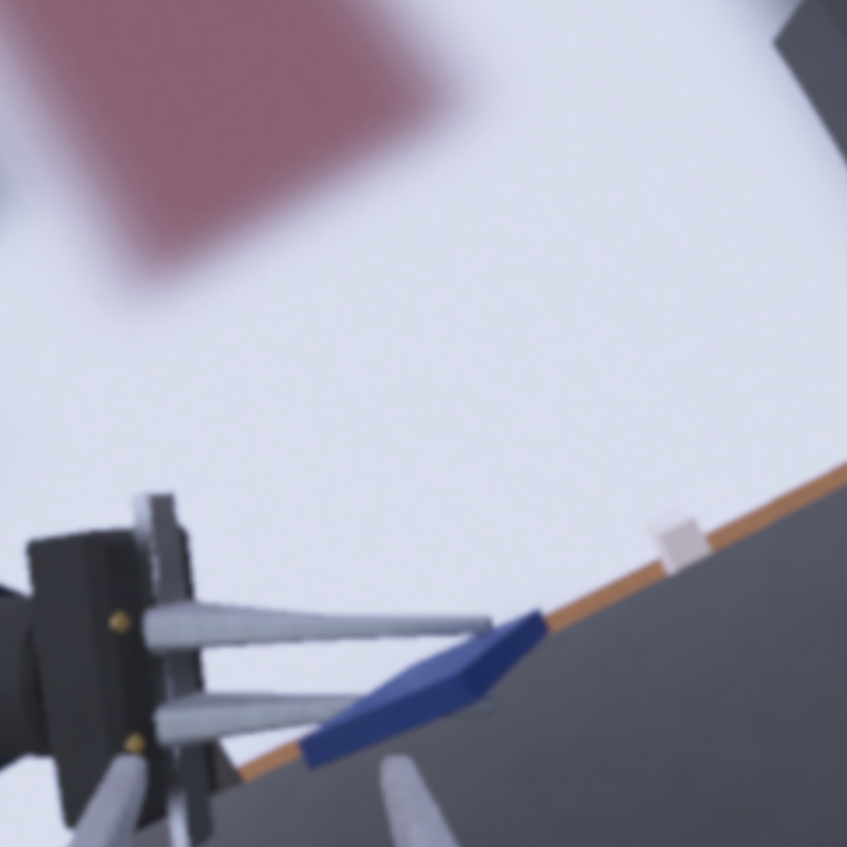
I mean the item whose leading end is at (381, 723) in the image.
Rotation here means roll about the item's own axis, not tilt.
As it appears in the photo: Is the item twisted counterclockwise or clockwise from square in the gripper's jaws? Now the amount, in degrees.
counterclockwise, 21°

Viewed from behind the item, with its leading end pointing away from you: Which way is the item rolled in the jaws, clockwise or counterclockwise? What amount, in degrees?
clockwise, 21°

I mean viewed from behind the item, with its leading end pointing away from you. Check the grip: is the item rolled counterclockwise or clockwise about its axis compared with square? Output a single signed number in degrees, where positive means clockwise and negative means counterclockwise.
21

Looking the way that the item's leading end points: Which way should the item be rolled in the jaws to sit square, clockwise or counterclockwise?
counterclockwise
